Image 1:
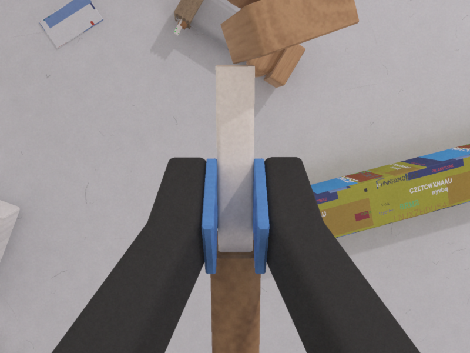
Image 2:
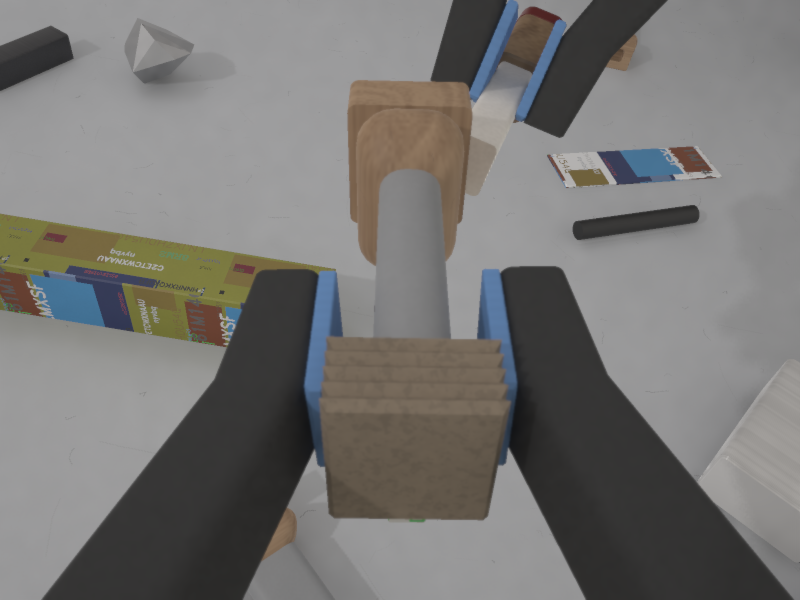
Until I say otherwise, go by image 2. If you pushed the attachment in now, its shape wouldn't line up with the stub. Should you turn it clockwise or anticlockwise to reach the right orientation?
Turn it clockwise.
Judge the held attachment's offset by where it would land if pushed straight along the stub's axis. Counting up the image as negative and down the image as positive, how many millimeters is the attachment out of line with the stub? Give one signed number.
-5 mm
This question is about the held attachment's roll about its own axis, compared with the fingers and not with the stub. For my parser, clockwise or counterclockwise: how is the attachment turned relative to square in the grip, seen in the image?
clockwise
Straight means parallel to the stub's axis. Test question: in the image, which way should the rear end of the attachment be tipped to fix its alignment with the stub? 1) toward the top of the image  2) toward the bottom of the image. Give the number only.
1
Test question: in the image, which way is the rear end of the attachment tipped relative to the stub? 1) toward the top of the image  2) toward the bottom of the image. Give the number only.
2
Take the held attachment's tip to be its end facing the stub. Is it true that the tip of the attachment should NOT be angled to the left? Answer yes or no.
yes
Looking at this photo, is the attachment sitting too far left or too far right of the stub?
It's sitting too far left.
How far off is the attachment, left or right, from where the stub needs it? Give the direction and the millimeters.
10 mm left
